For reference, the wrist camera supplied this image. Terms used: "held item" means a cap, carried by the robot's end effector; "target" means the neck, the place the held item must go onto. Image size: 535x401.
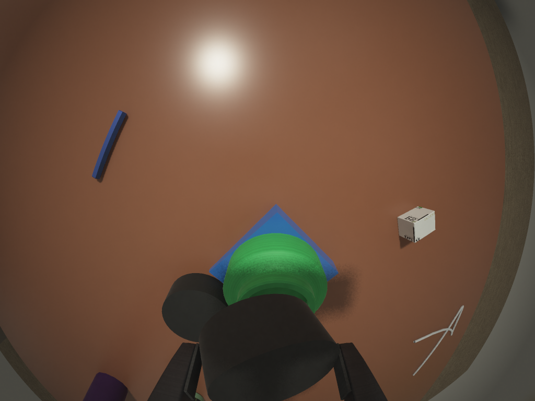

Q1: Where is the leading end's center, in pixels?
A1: [258, 336]

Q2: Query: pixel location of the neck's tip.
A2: [276, 311]

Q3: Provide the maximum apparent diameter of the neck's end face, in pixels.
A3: 77

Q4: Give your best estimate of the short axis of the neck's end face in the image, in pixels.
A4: 51

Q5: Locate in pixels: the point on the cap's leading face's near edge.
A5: [256, 295]

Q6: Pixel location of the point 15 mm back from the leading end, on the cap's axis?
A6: [268, 360]

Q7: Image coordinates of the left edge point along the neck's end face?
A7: [237, 311]

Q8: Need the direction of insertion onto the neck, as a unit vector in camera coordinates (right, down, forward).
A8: [0.00, -0.29, 0.96]

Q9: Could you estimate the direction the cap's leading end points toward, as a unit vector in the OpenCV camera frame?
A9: [-0.32, -0.28, 0.90]

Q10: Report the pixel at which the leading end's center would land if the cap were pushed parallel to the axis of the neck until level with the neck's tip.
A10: [260, 294]

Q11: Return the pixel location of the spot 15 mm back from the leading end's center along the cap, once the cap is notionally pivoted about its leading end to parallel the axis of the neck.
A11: [257, 361]

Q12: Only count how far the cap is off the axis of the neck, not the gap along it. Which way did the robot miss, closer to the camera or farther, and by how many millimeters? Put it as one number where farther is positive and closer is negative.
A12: -15.9 mm

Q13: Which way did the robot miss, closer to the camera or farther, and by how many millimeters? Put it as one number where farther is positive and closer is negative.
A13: -15.9 mm

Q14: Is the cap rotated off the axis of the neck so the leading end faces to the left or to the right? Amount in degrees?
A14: 18.9 deg left

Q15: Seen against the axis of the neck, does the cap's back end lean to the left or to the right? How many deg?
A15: 18.9 deg right
